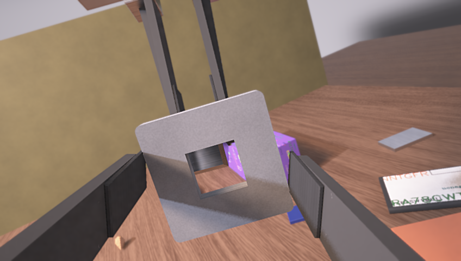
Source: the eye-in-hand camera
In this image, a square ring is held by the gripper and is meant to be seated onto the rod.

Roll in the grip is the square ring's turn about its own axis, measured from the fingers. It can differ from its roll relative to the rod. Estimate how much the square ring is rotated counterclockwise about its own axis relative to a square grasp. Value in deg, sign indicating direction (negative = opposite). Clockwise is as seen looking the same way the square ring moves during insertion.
17.4
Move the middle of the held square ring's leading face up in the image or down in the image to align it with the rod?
Up
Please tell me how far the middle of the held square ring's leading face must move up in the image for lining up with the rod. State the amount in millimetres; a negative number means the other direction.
5
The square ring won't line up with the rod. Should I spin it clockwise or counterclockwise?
Spin it 1.6° clockwise.
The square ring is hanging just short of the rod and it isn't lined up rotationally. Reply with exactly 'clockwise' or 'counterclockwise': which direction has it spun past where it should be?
counterclockwise
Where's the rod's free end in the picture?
x=201, y=151
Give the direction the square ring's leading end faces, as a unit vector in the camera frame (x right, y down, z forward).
[-0.02, -0.19, 0.98]
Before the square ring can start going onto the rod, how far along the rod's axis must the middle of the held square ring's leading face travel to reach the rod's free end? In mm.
Hard to tell from nearly end-on: probably 1 to 15 mm. A look from the side would help.
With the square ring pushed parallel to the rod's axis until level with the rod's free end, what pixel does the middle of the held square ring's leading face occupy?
x=217, y=162
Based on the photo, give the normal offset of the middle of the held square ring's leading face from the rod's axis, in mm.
8 mm
